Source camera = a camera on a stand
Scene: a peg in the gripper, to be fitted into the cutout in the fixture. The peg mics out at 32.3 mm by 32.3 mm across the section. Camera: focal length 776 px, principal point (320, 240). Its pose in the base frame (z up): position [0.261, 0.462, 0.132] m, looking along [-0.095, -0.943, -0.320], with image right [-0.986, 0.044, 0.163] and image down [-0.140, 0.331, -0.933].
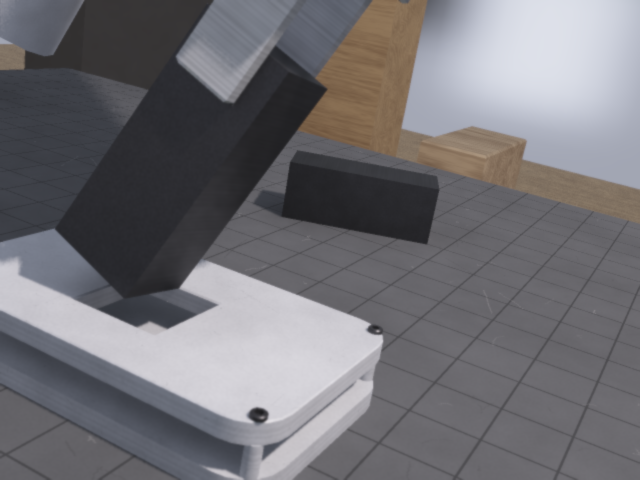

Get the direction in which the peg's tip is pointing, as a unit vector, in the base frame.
[0.46, -0.01, -0.89]
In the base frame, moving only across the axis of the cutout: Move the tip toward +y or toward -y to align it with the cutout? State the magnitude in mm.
+y, 6.0 mm
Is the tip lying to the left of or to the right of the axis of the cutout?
left
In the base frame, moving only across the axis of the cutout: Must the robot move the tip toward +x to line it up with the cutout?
no
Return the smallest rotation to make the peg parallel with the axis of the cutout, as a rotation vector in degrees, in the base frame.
[0, 28, 0]
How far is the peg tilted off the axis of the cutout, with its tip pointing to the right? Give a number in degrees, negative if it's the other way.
-27
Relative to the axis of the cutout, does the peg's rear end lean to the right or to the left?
right
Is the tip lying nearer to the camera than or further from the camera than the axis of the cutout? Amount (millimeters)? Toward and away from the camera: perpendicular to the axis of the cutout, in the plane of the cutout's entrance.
further, 7.5 mm
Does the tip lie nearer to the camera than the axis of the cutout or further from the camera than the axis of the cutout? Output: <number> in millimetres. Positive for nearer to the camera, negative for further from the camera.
-7.5
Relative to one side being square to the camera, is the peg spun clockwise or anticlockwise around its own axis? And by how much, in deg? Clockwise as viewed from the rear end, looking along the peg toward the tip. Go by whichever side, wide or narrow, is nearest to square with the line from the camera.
clockwise, 25°
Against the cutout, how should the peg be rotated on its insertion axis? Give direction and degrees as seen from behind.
Clockwise 4°
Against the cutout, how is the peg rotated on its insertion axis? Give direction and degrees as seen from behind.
Anticlockwise 4°
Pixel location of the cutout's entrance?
(148, 301)
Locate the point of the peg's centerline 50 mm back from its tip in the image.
(207, 137)
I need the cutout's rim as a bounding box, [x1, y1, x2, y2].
[73, 272, 219, 334]
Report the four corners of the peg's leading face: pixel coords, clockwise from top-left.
(54, 229), (115, 226), (179, 288), (124, 298)
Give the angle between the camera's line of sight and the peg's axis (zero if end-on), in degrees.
66°
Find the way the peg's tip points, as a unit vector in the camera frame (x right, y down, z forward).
[-0.60, 0.76, 0.25]
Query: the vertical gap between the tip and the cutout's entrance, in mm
10.2 mm
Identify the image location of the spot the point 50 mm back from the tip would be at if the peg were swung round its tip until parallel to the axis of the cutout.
(133, 107)
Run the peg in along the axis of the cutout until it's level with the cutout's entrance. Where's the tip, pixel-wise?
(117, 289)
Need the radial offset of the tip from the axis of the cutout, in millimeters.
12.7 mm
